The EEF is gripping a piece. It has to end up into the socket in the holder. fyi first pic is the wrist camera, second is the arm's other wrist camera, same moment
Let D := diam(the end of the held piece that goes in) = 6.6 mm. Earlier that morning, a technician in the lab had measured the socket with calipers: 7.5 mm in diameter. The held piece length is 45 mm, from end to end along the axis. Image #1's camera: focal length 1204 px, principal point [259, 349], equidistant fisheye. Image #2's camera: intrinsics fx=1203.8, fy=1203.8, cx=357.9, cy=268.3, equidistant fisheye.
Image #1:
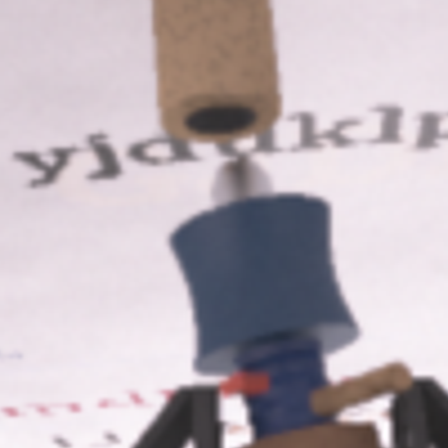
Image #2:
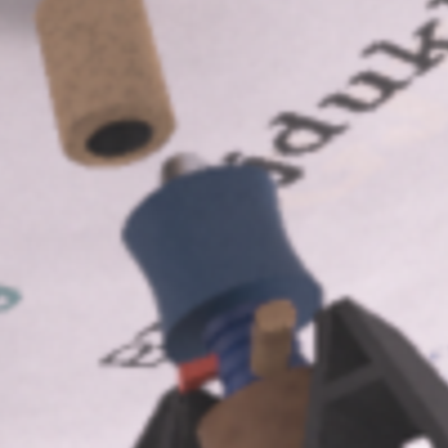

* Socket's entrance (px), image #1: [221, 120]
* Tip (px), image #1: [236, 166]
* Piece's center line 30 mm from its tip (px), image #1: [297, 440]
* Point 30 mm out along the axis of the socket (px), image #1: [245, 411]
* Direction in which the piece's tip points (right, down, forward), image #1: [-0.21, -0.95, 0.22]
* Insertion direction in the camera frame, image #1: [-0.09, -0.97, 0.23]
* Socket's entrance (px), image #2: [119, 138]
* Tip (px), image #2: [179, 164]
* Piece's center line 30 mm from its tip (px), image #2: [277, 404]
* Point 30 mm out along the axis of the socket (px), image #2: [187, 401]
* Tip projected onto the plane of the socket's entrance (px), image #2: [175, 146]
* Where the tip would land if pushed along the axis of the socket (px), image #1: [234, 146]

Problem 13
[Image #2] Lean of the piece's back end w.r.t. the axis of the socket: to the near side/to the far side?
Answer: Near side

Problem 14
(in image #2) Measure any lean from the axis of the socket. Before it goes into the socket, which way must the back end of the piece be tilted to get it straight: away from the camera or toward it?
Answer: The back end must be tilted 5° away from the camera.

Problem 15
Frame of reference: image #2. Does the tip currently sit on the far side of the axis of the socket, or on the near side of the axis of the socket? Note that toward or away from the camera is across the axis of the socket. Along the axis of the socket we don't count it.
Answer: Far side

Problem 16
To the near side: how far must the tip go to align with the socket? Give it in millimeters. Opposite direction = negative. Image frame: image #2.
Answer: 5

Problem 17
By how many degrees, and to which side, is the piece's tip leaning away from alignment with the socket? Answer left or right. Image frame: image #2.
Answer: 5 degrees, left
